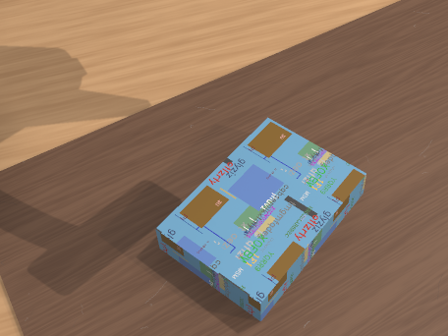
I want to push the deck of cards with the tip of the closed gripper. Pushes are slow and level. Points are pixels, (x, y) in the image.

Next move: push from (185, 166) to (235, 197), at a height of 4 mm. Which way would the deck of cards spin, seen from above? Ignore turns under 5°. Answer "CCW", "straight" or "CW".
straight
